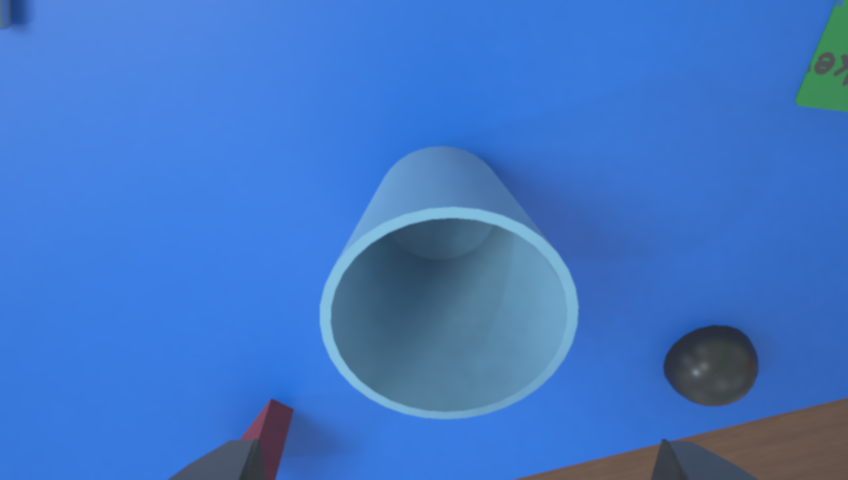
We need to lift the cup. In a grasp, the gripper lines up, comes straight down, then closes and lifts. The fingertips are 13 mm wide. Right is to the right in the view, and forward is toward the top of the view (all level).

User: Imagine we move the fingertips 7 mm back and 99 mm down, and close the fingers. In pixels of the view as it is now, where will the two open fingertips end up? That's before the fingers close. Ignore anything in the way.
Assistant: (327, 264) and (559, 265)

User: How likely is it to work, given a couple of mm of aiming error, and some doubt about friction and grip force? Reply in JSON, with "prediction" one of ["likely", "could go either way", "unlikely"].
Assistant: {"prediction": "likely"}
